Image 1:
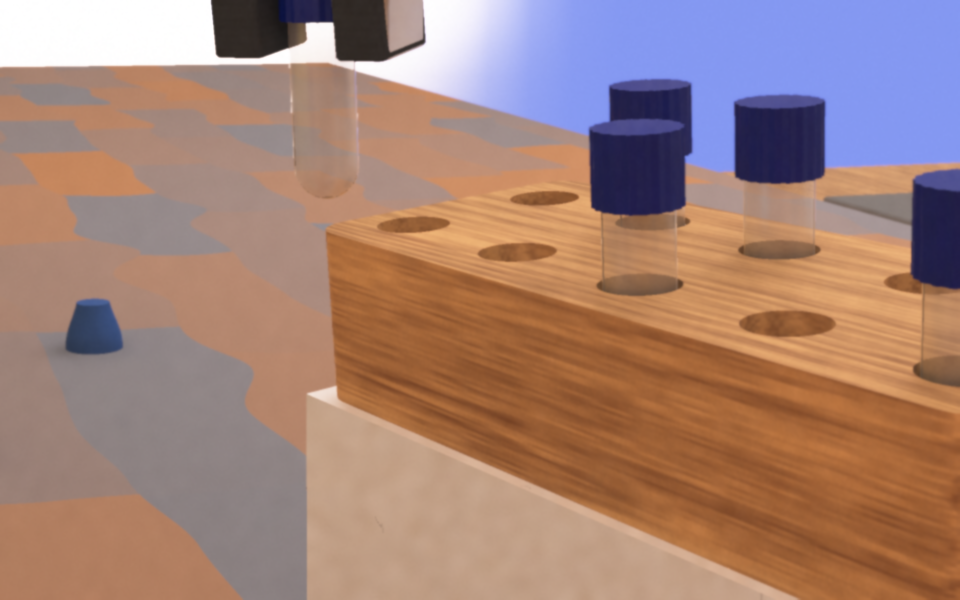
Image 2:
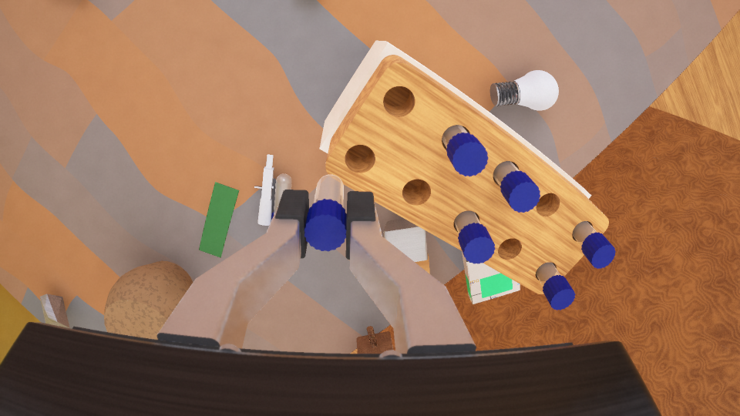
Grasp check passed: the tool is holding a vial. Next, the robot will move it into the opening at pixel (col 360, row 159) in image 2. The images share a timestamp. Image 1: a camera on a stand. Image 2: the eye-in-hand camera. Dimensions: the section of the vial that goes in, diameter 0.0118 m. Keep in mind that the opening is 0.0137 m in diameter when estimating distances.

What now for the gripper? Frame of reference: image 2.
Move the vial 12 mm to the right and 10 mm nearer to the camera. Then guide it straight in.
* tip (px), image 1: [327, 197]
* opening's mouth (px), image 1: [413, 224]
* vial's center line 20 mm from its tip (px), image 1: [323, 88]
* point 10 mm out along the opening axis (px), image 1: [410, 172]
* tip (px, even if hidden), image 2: [330, 182]
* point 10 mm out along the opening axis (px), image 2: [360, 167]
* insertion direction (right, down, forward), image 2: [-0.02, -0.47, 0.88]
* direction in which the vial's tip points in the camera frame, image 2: [-0.04, -0.45, 0.89]
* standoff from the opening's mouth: 7 mm
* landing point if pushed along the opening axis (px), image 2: [331, 176]
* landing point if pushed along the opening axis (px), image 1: [330, 232]
